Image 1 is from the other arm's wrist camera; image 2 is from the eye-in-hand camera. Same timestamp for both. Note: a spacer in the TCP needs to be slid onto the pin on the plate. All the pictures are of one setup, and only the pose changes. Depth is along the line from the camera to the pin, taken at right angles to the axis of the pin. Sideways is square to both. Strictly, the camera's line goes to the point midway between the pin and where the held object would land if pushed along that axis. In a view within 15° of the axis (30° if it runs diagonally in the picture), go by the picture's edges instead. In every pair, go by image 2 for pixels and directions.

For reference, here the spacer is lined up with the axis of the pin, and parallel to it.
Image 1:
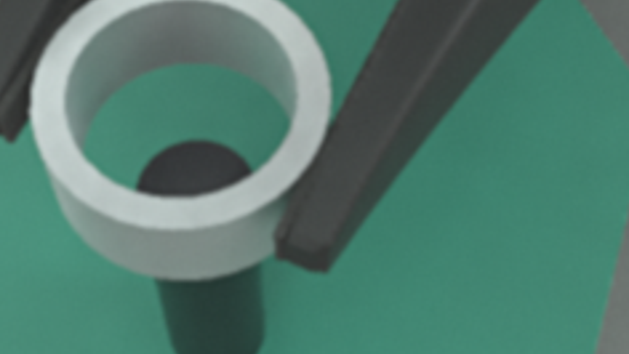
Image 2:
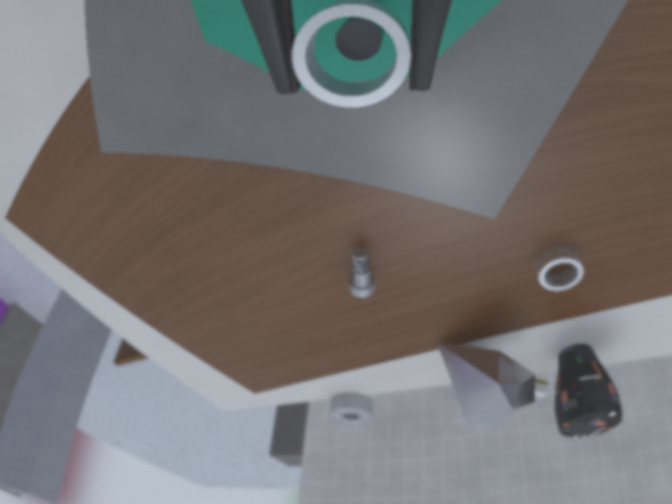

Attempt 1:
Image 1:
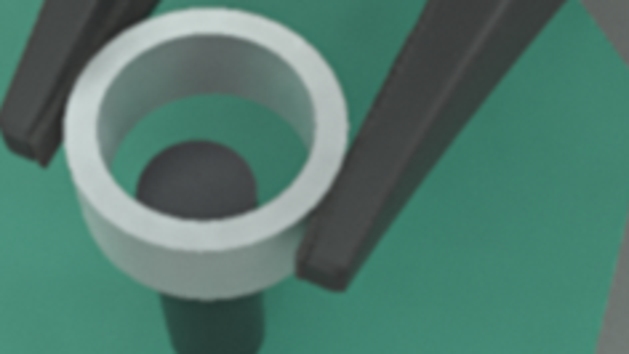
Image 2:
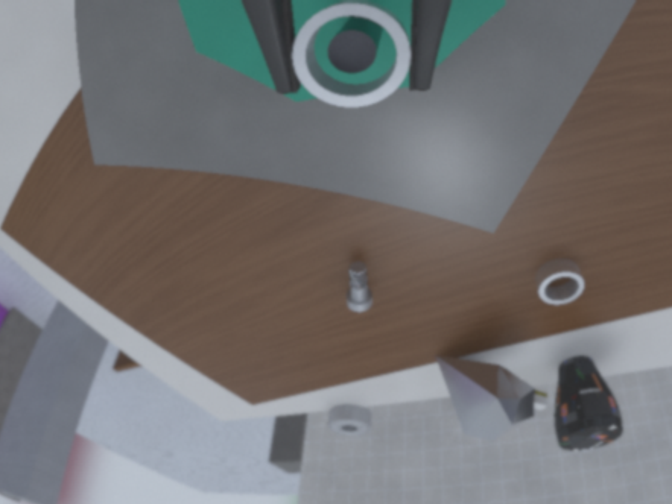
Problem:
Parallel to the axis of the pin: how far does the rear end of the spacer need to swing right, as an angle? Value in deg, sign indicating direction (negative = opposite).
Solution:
0
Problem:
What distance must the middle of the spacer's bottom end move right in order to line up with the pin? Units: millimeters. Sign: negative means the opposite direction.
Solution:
-1
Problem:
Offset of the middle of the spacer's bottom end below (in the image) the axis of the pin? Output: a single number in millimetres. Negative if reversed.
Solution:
-2
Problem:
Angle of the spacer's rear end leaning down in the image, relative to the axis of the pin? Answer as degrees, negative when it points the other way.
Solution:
-1
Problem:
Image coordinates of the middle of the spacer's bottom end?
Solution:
(355, 47)
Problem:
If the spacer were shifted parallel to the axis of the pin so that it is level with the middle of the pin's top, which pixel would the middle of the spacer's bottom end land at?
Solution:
(356, 47)

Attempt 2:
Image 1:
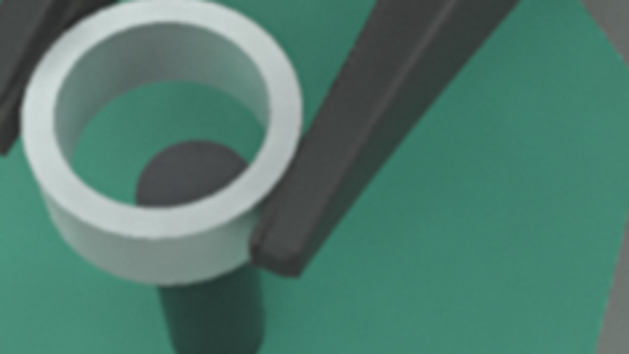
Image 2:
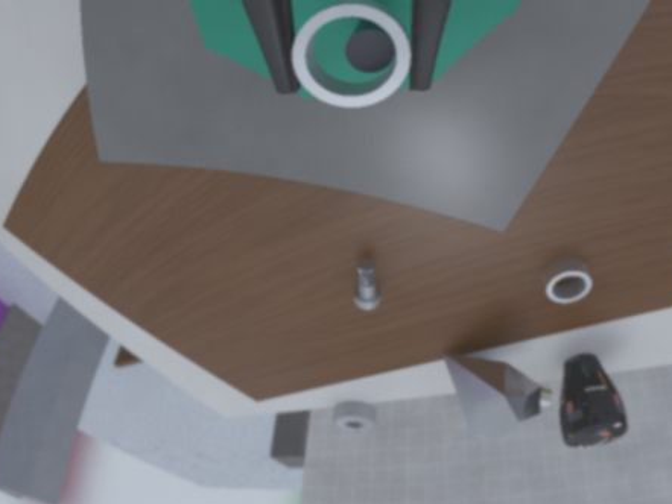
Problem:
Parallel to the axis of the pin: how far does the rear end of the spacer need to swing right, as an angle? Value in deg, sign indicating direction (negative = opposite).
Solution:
0
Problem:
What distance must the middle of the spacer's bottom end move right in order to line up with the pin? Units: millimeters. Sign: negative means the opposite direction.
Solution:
+4
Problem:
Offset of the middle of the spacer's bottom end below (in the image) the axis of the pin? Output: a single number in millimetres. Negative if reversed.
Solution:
-2
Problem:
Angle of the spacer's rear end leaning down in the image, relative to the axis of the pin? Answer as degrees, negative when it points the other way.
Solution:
0
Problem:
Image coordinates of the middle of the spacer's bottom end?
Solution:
(355, 47)
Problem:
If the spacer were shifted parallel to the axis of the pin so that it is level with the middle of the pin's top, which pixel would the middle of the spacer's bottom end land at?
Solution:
(355, 46)

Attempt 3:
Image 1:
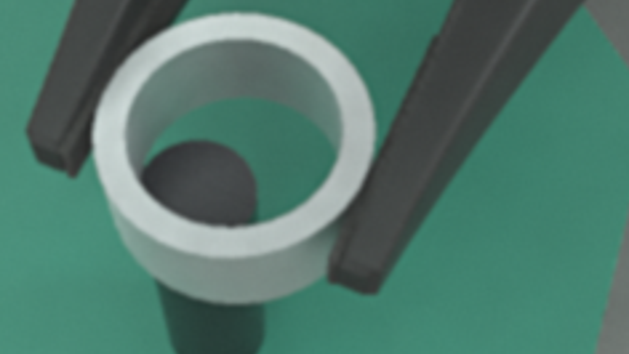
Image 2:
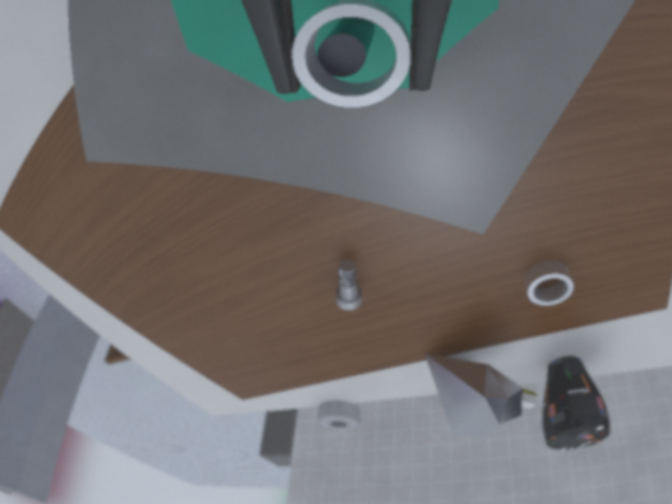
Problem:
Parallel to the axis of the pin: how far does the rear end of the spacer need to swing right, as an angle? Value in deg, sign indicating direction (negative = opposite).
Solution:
+1
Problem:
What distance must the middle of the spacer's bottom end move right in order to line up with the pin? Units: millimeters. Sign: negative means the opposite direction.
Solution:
-2
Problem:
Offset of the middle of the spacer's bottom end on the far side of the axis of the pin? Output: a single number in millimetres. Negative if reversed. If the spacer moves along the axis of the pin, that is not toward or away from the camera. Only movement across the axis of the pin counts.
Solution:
-4
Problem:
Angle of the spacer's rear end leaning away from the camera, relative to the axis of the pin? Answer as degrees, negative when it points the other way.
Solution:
+1
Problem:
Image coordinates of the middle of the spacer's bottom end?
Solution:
(356, 47)
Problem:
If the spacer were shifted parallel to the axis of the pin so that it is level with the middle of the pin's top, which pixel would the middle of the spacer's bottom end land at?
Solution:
(356, 46)

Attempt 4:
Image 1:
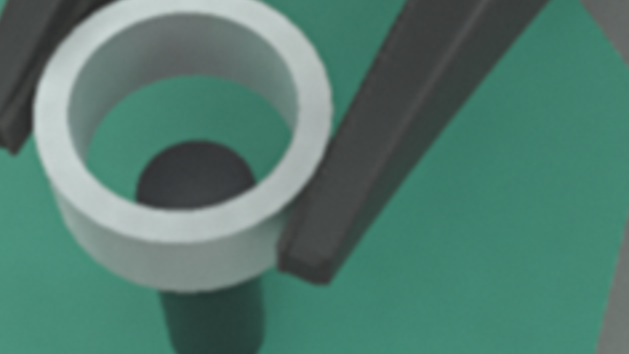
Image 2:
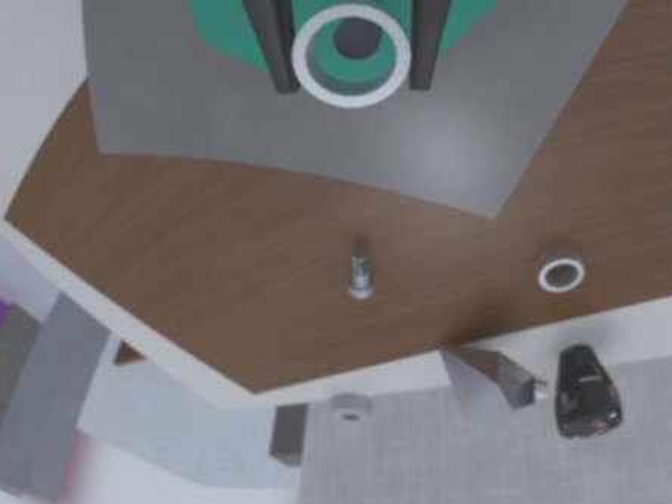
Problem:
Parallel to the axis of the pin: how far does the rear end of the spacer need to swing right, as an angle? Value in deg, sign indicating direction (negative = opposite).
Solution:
0
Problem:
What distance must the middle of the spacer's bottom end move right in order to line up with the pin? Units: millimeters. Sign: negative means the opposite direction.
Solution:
0
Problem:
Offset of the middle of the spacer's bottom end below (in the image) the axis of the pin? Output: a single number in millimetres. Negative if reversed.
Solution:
+1
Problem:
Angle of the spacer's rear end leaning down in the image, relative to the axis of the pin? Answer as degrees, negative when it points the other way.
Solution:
0
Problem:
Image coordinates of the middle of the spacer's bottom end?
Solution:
(355, 47)
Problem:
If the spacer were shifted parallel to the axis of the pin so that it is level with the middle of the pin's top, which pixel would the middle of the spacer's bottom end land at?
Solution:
(358, 41)

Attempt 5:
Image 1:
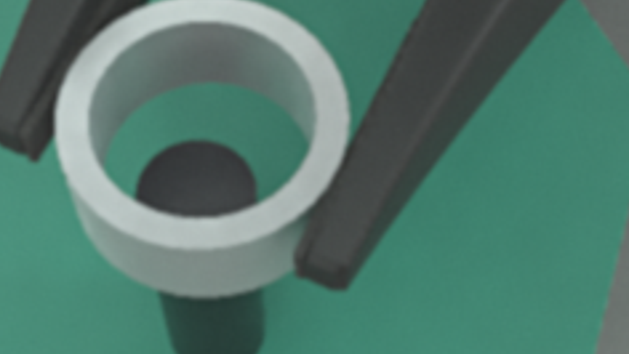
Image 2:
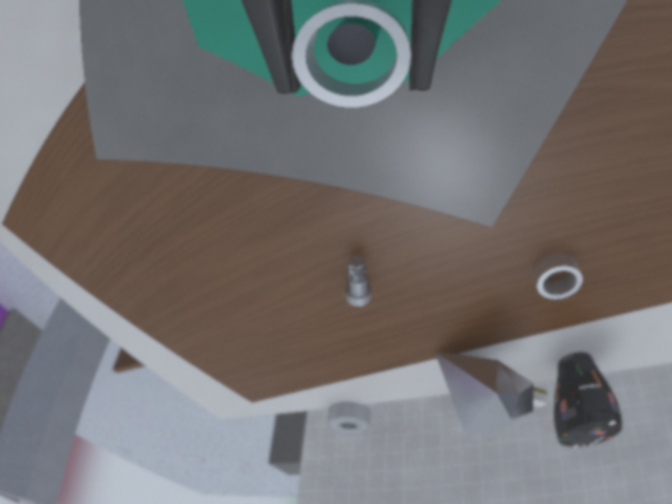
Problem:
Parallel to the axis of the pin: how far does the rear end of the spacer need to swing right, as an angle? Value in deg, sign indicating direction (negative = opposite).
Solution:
0
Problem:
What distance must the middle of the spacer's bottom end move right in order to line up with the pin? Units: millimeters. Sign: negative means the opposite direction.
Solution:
-2
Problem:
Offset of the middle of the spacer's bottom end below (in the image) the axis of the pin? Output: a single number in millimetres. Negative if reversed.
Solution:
0
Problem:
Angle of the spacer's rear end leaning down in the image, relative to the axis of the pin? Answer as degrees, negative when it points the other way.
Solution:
0
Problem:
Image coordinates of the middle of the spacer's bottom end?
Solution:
(355, 47)
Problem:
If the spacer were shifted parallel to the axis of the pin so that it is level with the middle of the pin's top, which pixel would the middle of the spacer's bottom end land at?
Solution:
(357, 43)
